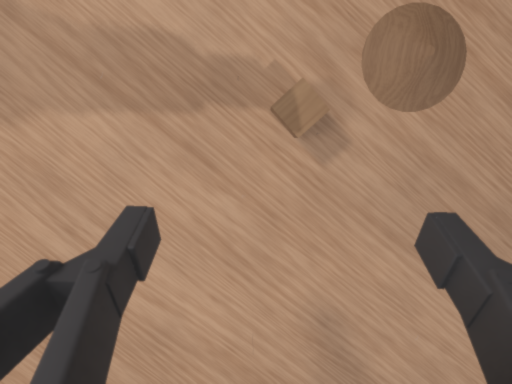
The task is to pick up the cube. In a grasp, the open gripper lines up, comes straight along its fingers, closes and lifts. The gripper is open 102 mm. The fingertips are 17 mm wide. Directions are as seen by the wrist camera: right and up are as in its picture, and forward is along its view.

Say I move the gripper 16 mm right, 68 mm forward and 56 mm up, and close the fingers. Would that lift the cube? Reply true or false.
false
